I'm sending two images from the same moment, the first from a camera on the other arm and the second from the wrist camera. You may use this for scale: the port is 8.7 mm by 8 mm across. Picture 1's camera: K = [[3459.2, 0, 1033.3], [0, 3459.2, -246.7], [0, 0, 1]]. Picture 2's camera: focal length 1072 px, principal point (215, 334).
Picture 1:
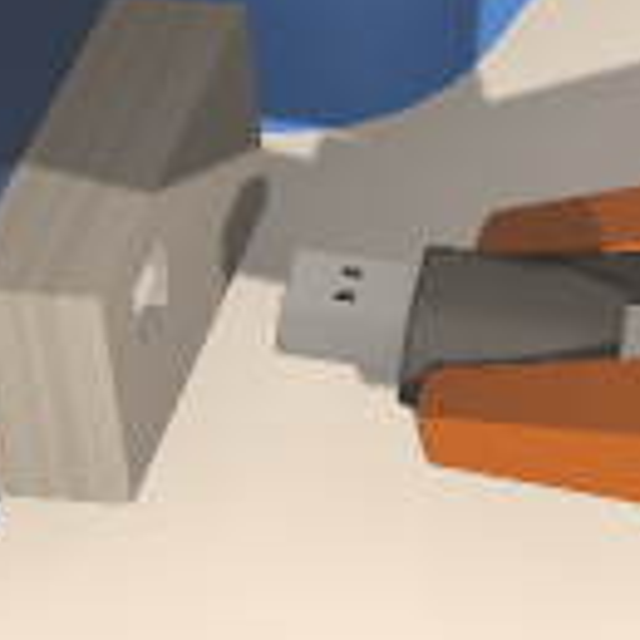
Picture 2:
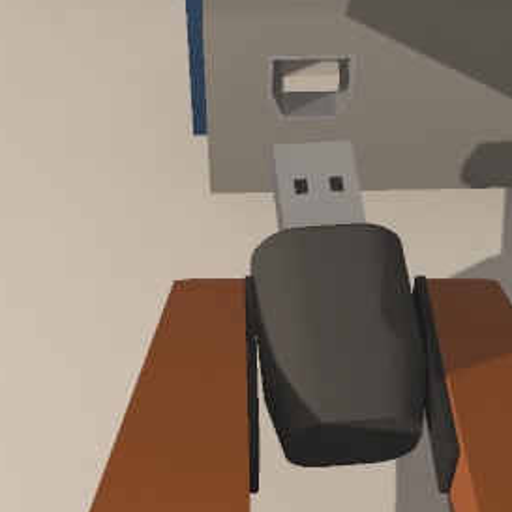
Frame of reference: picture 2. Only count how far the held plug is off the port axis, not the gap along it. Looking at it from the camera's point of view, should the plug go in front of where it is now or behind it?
behind
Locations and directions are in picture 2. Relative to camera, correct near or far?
Far
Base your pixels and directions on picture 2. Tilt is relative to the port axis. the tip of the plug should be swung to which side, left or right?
right
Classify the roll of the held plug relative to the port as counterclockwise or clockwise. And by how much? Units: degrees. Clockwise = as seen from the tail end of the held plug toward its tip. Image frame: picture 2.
Clockwise, 1 degree
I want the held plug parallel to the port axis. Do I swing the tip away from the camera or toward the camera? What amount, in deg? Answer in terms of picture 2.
Away, 10 degrees
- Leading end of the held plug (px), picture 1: (285, 304)
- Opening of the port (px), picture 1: (151, 294)
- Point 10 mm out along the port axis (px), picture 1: (254, 301)
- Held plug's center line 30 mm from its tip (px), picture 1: (600, 352)
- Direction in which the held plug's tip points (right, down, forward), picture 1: [-0.98, -0.17, -0.09]
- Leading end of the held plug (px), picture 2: (308, 162)
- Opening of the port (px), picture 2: (310, 88)
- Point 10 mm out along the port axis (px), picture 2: (315, 147)
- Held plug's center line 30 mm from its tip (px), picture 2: (350, 424)
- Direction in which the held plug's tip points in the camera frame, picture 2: [-0.08, -0.87, 0.49]
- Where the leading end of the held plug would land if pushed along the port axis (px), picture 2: (302, 83)
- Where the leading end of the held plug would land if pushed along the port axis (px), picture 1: (147, 294)
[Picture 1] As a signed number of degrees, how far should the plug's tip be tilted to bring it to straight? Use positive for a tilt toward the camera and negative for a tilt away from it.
-10°
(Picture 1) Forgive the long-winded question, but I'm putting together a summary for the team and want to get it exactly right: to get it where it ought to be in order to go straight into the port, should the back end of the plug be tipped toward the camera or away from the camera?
Toward
